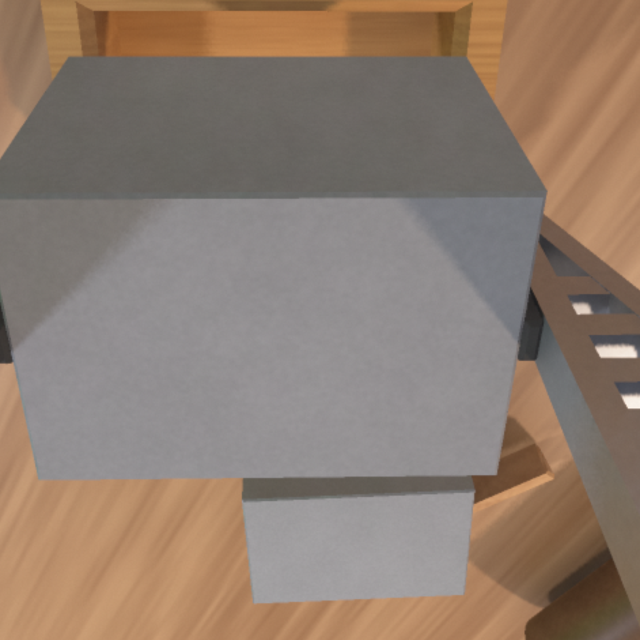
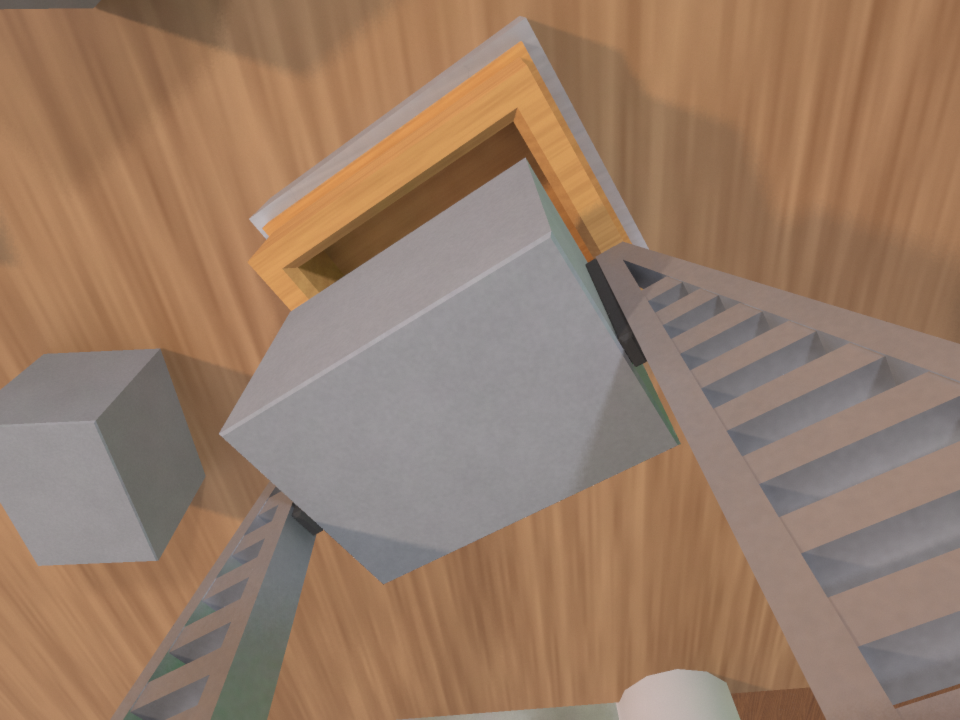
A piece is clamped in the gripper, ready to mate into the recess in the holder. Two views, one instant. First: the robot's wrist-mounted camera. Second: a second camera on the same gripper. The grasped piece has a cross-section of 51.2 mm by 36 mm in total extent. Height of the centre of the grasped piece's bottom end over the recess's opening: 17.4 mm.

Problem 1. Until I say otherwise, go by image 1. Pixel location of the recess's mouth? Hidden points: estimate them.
x=276, y=136
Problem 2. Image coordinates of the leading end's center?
x=270, y=179
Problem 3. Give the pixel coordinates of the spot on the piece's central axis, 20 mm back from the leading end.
x=268, y=256
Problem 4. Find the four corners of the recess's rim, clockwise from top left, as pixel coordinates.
x=90, y=14, x=457, y=15, x=434, y=240, x=118, y=241
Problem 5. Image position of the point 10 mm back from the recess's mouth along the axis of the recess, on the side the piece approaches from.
x=275, y=163
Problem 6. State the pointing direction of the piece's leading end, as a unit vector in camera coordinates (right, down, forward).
[-0.02, -0.51, 0.86]
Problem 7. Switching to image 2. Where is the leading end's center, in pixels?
x=457, y=315
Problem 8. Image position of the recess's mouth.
x=453, y=277
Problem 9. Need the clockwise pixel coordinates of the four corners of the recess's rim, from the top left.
x=295, y=271, x=513, y=123, x=607, y=283, x=405, y=398
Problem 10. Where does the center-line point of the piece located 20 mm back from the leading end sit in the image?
x=455, y=370
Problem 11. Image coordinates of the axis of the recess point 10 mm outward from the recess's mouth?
x=451, y=296
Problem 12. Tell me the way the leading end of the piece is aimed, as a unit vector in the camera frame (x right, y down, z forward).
[-0.01, -0.51, 0.86]
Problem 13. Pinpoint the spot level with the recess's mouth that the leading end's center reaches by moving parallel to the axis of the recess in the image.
x=459, y=279
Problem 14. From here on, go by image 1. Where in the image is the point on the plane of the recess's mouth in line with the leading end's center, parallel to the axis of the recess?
x=271, y=129
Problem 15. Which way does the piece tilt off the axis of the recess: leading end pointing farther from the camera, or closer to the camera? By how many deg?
0 deg
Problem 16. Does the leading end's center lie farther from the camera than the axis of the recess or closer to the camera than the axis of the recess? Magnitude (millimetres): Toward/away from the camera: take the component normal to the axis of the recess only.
1.1 mm closer
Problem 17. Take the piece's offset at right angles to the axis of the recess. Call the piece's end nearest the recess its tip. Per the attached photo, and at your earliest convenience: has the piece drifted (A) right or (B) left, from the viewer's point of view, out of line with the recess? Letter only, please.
B
